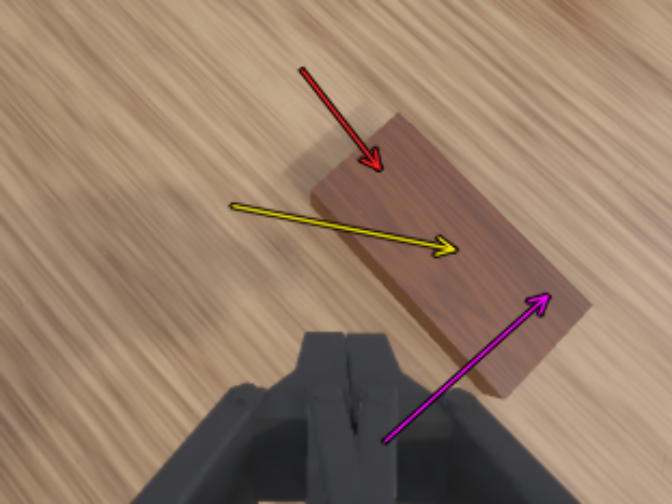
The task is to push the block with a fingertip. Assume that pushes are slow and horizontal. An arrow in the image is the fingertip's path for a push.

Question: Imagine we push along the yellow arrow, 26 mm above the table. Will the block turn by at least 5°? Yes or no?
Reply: Yes
